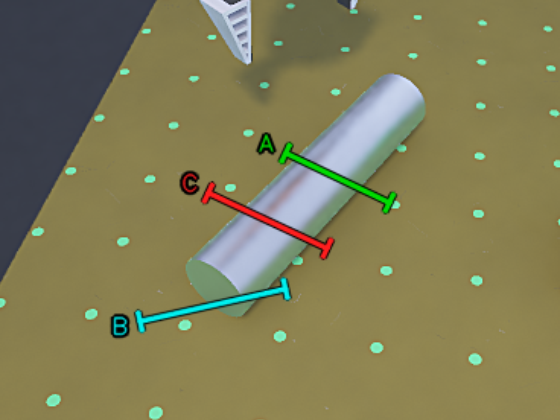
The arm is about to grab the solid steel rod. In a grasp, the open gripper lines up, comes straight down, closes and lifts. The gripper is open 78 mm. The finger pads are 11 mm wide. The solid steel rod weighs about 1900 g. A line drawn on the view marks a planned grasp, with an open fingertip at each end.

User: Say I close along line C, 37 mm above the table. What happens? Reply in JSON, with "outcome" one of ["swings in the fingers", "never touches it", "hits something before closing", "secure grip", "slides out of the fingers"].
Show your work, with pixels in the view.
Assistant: Open fingertips: [208, 192] and [327, 248]
Way in: clear.
The fingers overlap it by 3 mm from their tips.
They meet a corner or a slope.
That's too steep for friction to hold.
Answer: {"outcome": "slides out of the fingers"}
